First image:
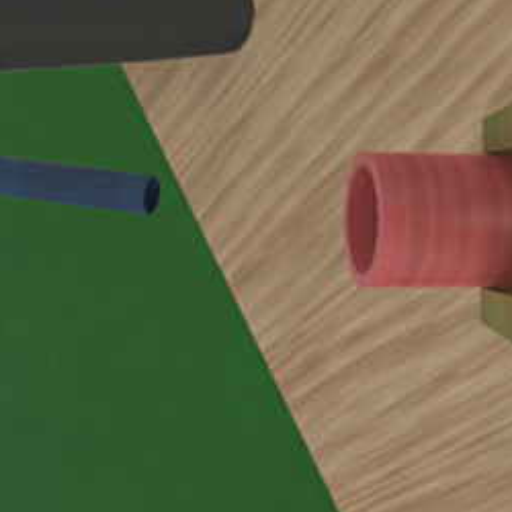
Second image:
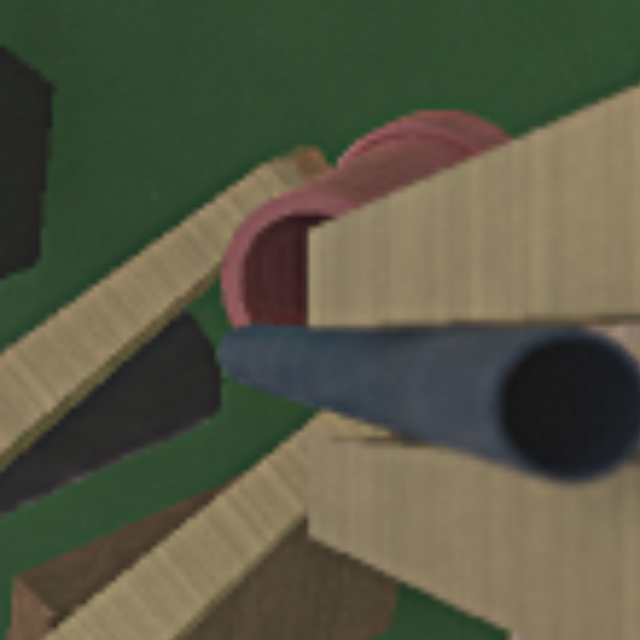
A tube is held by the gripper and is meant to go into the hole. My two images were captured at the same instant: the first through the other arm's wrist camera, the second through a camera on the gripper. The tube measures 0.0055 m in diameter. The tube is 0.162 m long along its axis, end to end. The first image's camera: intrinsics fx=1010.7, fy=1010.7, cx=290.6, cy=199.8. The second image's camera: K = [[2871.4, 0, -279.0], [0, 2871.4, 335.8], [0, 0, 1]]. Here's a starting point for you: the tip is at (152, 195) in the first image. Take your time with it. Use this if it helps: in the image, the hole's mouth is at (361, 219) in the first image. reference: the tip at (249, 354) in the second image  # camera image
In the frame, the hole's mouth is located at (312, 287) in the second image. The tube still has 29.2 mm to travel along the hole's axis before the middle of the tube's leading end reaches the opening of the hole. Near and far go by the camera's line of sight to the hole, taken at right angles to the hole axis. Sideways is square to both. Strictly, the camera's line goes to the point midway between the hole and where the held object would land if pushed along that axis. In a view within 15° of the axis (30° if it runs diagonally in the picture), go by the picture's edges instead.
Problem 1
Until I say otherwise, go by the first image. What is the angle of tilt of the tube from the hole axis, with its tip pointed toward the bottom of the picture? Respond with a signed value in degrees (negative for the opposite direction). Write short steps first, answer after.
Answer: Tip at (152, 195)
20 mm back along its center line: (25, 178)
If it were straight, that would be at (2, 193)
The difference has a component of 15.9 px toward the top of the picture
At about 7.16 px/mm, that's 15.9 / 7.16 = 2.2 mm
Its rear end leans asin(2.2 / 20) = 6° that way, so its tip points toward the bottom of the picture
=> +6

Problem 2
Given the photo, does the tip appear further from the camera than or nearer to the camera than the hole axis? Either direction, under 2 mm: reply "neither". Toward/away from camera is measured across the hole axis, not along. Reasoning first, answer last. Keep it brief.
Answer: The first image: tip at (152, 195), hole at (361, 219)
The second image: tip at (249, 354), hole at (312, 287)
Let g be the gap along the axis, d the offset away from the first image's camera, and s the offset downward in the first image
s ≈ -3.1 mm
In the first image it looks 29.2 mm out along the axis: 0.96 g + 0.29 d = 29.2
In the second image it looks 7.9 mm out along the axis: 0.42 g - 0.9 d + 0.14 s = 7.9
Solving: g = 29.1 mm, d = 4.3 mm
=> Further

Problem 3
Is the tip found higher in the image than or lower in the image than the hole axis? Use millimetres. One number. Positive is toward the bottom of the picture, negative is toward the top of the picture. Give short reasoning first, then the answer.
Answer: Tip at (152, 195), hole at (361, 219)
Gap along the axis ≈ 29.2 mm
Pushed straight in, it lands at (353, 198)
Its miss has a component of 21.5 px toward the top of the picture
Scale that way ≈ 6.98 px/mm
Offset = 21.5 / 6.98 = 3.1 mm
=> -3.1

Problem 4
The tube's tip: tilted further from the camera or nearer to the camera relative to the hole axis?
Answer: Nearer

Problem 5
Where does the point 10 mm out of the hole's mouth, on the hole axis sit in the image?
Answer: (292, 218)

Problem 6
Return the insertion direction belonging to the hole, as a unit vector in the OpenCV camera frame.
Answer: [0.98, 0.01, 0.22]

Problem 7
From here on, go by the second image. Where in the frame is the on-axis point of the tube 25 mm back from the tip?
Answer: (270, 358)

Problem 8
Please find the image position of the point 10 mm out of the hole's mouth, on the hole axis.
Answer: (274, 309)

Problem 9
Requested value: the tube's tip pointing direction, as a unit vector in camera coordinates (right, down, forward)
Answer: [0.11, 0.00, 0.99]

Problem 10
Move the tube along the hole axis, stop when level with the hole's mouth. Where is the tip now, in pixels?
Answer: (362, 285)
